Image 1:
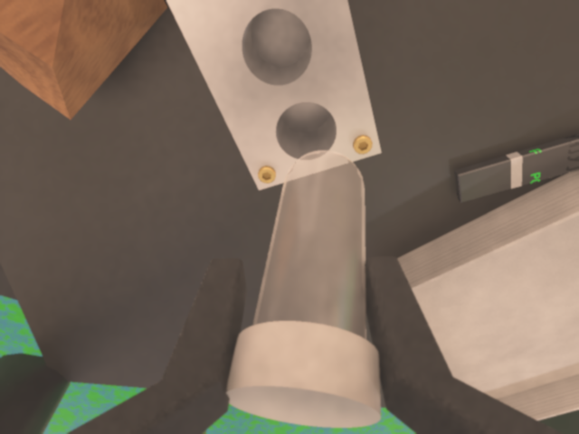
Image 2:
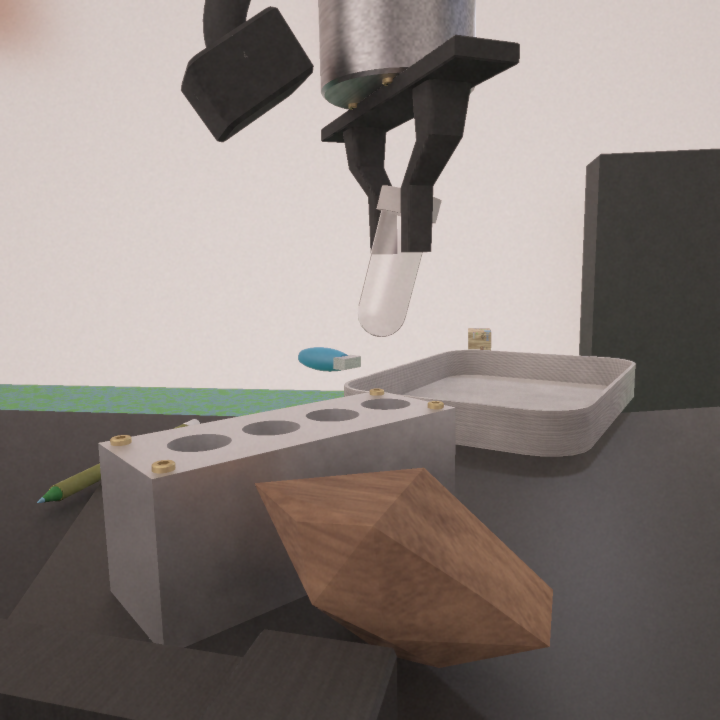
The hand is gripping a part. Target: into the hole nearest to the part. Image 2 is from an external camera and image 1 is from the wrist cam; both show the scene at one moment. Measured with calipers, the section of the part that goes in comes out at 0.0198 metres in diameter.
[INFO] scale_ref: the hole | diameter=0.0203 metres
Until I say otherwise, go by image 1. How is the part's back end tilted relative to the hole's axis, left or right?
left

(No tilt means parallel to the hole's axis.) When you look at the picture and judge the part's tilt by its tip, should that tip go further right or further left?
The tip should go further left.

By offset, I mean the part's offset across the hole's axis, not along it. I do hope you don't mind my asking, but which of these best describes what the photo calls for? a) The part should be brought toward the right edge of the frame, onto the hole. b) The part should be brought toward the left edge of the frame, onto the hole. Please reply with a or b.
b

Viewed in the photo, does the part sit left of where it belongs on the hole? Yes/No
No

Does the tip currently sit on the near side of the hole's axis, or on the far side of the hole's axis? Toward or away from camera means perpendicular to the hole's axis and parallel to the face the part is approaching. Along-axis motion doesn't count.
near side

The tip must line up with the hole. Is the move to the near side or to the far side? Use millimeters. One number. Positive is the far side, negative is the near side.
1

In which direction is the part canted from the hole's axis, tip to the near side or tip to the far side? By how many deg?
near side, 12°
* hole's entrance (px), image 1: (306, 132)
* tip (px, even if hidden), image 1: (326, 165)
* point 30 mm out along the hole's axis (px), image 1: (308, 177)
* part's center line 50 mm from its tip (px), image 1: (305, 361)
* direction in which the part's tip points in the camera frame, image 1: [0.12, -0.74, 0.66]
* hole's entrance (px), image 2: (385, 403)
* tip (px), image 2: (375, 335)
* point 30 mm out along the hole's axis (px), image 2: (384, 330)
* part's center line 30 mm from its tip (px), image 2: (394, 262)
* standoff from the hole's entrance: 27 mm
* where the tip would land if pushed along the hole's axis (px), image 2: (376, 402)
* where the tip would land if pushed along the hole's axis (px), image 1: (320, 126)
